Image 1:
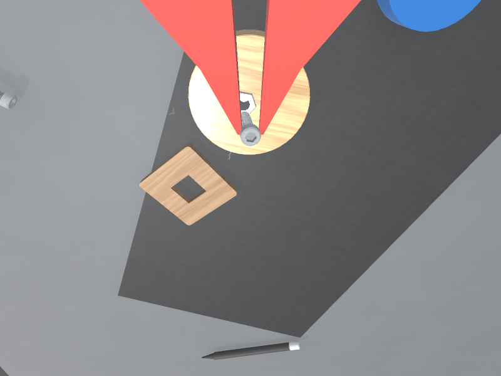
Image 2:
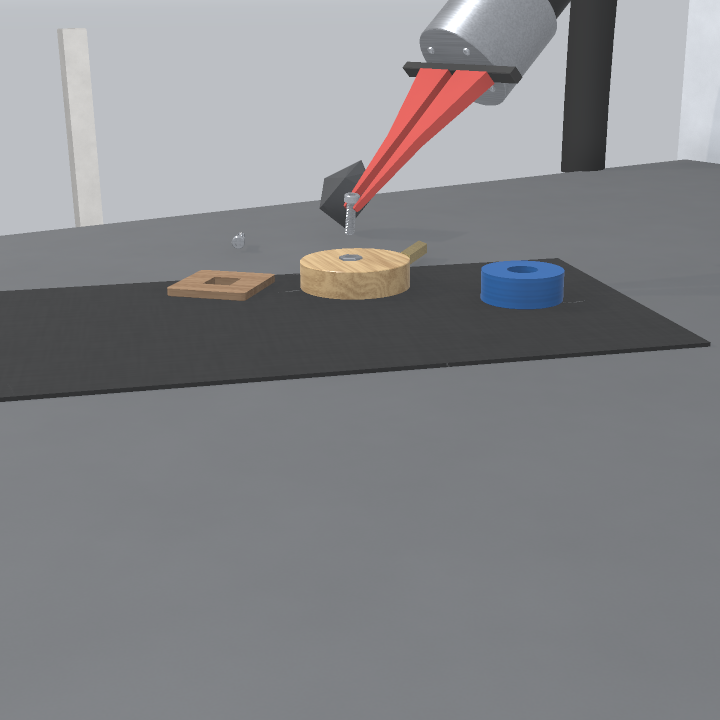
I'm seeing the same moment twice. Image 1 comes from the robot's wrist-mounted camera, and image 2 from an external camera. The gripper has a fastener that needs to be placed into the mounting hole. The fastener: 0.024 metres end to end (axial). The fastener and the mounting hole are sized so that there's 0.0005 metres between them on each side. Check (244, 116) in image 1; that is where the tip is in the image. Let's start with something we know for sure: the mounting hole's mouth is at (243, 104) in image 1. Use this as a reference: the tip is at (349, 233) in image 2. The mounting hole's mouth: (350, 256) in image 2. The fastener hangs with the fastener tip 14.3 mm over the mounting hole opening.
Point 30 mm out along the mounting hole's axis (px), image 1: (242, 127)
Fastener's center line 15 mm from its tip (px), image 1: (248, 128)
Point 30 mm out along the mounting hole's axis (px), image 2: (349, 207)
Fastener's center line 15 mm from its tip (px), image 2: (351, 209)
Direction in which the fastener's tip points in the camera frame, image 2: [-0.07, 0.91, 0.41]
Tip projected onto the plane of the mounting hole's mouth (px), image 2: (349, 256)
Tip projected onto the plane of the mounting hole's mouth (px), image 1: (244, 106)

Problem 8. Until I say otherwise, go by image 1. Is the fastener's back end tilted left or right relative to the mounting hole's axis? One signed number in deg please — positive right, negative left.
8

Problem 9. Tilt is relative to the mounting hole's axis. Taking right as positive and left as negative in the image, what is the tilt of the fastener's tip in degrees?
-8°

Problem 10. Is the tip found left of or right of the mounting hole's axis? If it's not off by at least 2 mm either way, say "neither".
neither

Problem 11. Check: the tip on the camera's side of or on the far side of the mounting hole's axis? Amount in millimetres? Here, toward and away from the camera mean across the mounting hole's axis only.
1.1 mm to the far side

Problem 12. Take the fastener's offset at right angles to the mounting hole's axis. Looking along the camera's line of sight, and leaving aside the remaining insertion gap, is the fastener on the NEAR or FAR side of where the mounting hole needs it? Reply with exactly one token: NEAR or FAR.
FAR
